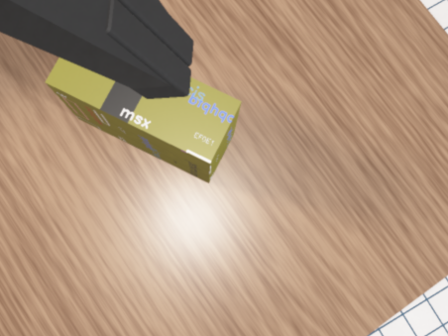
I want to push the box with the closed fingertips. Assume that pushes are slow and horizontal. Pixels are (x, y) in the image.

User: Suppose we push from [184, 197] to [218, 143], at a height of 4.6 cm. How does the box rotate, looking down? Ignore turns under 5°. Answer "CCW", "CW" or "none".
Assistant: CCW
